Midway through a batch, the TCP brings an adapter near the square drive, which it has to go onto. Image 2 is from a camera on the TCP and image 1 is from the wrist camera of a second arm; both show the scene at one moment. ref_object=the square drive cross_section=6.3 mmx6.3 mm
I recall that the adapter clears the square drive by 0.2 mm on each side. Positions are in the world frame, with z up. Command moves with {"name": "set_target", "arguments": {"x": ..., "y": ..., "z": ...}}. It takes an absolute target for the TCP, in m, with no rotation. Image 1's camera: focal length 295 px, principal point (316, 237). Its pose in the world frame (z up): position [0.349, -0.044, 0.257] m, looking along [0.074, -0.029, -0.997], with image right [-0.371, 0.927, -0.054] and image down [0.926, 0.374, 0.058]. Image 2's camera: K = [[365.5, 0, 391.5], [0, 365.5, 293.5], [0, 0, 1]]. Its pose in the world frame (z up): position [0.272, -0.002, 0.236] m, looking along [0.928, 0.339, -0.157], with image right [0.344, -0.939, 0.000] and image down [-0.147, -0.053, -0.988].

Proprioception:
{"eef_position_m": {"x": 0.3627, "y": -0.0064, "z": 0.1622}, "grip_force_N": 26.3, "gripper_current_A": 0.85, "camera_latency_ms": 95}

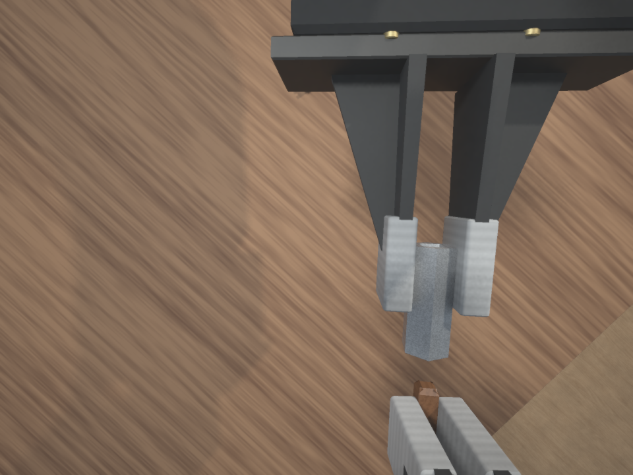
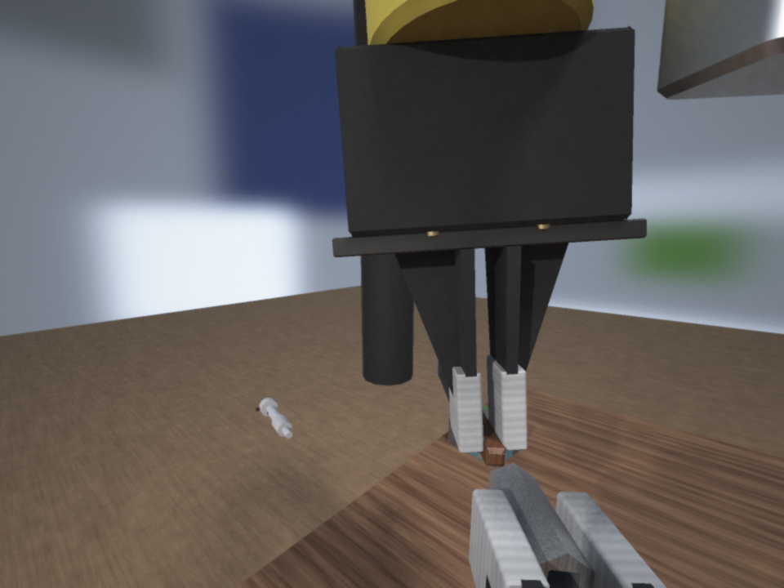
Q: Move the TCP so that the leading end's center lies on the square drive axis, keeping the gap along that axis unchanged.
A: {"name": "set_target", "arguments": {"x": 0.3625, "y": -0.0055, "z": 0.1643}}
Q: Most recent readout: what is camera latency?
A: 95 ms
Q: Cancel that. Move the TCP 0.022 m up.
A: {"name": "set_target", "arguments": {"x": 0.3627, "y": -0.0064, "z": 0.1842}}
